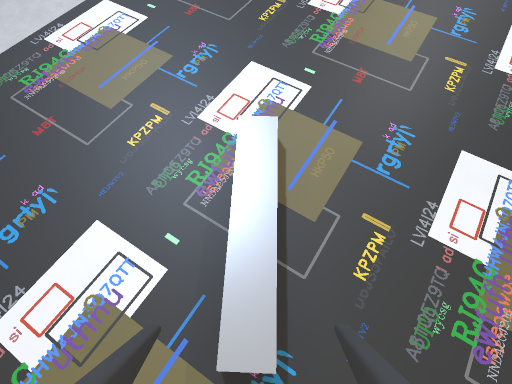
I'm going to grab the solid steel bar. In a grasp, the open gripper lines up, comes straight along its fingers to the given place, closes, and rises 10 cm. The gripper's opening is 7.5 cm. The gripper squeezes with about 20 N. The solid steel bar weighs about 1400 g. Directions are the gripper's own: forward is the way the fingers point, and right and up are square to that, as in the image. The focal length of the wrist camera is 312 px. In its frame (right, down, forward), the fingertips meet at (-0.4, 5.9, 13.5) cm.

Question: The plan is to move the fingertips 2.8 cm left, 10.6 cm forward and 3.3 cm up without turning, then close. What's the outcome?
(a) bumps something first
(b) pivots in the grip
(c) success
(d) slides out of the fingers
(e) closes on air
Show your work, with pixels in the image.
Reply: Open fingertips: (165, 225) and (263, 224)
Their height above the table: 1.4 cm
Way in: a finger hits the solid steel bar at (269, 229).
Answer: a
